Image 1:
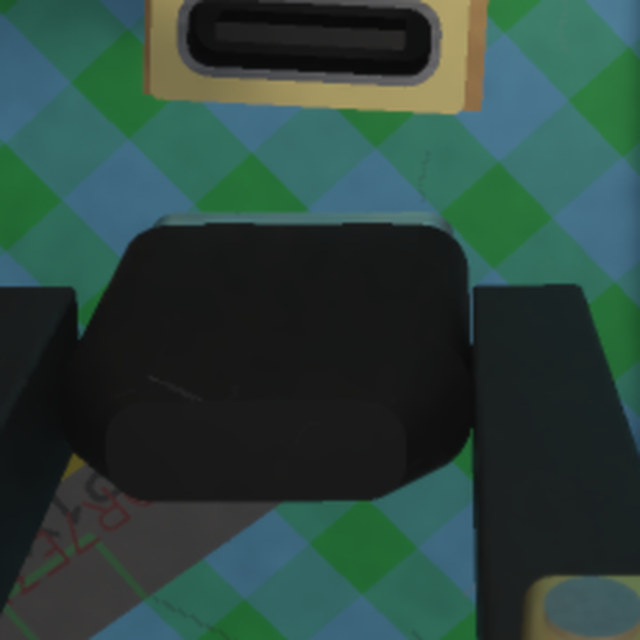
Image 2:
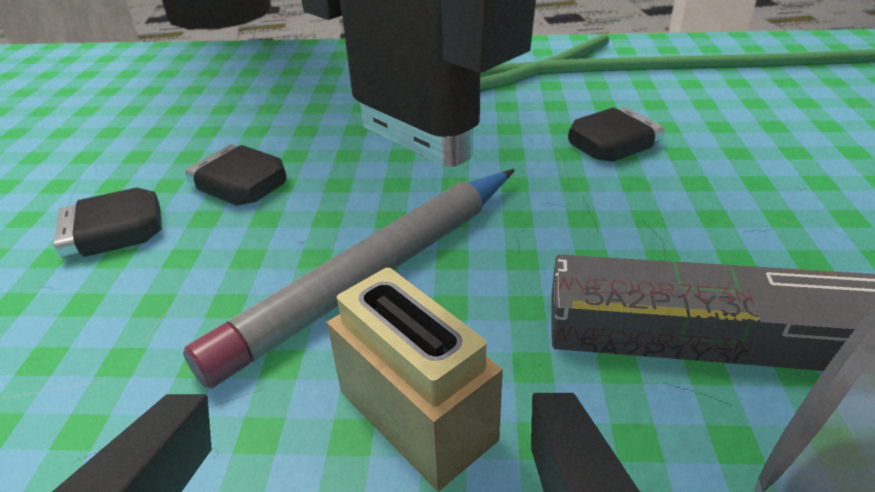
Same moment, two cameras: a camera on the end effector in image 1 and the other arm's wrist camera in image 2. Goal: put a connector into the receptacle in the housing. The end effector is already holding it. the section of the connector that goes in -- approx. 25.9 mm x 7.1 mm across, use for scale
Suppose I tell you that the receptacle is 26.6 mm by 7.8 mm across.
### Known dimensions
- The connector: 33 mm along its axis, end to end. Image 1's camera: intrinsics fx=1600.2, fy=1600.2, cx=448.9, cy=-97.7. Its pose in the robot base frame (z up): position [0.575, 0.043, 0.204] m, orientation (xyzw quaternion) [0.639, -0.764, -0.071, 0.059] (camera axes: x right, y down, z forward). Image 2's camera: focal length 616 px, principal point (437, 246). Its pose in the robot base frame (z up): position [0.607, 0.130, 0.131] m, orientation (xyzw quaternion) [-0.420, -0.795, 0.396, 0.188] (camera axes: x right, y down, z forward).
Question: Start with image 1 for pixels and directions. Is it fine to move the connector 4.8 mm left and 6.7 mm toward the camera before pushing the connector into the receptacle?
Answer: Not yet. Turn the connector 3.2° clockwise, as seen from its rear end. Then make that move, and push it straight in.
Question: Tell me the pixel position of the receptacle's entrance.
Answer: (309, 37)
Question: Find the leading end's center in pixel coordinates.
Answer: (302, 250)
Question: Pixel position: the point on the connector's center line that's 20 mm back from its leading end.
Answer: (277, 359)
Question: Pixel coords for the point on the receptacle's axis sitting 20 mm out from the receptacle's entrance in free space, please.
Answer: (291, 92)
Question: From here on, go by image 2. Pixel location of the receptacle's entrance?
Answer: (408, 318)
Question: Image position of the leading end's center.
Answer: (415, 139)
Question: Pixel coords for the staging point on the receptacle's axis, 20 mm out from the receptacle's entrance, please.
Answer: (402, 247)
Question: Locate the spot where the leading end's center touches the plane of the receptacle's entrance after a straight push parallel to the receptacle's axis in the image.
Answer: (424, 295)
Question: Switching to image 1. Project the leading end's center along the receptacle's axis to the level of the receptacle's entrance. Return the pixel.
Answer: (335, 105)
